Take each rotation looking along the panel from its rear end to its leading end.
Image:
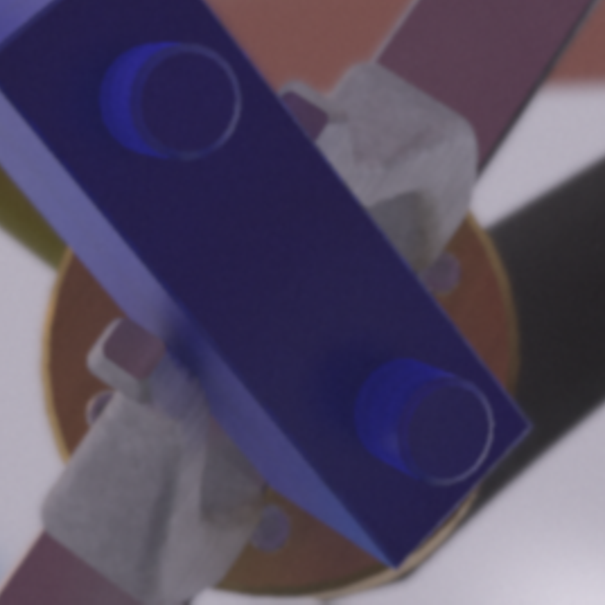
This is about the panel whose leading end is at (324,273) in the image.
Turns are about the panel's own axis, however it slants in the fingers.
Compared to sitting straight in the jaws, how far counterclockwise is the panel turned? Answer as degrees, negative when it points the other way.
13
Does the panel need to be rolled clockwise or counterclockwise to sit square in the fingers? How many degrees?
13 degrees clockwise
